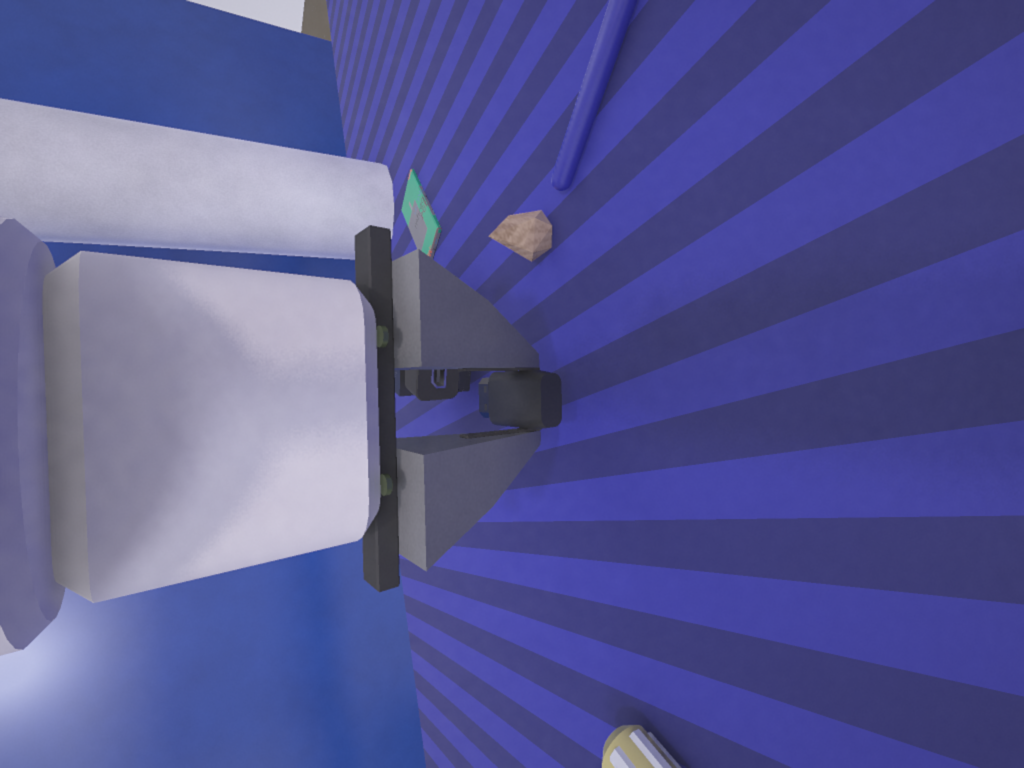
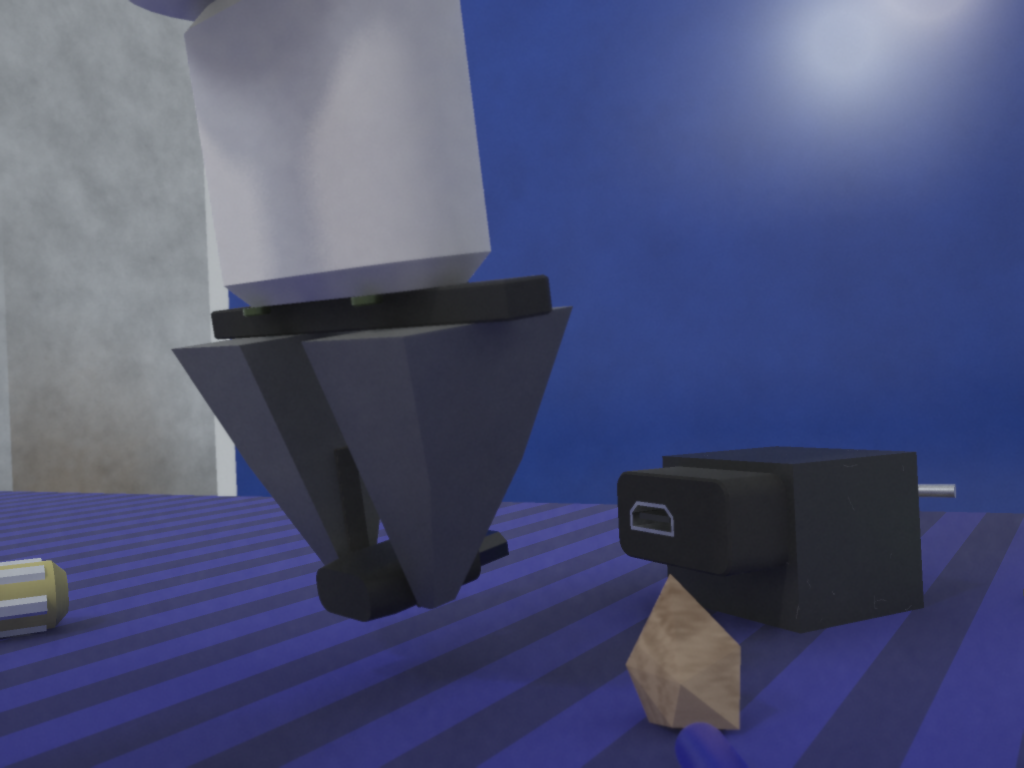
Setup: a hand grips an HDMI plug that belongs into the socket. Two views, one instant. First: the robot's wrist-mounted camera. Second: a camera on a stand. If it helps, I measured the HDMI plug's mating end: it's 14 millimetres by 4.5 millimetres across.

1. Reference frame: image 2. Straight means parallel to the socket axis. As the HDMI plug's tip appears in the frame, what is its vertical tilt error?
Tip tilted up
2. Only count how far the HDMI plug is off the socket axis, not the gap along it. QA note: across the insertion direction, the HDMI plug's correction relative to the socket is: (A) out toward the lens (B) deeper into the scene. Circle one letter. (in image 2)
B
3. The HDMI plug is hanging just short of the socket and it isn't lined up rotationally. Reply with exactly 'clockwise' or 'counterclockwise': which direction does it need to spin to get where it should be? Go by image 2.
counterclockwise
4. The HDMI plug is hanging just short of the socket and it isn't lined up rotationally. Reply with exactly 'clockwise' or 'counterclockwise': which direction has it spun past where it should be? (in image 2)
clockwise
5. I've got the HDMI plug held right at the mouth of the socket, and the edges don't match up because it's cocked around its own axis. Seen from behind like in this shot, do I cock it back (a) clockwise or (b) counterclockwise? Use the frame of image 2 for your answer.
b
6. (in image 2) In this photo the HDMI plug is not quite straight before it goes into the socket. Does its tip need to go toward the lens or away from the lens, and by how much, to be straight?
Toward the lens, 15°
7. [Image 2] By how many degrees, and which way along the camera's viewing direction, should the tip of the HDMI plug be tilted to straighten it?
15° toward the camera
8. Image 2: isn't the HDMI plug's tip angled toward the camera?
no
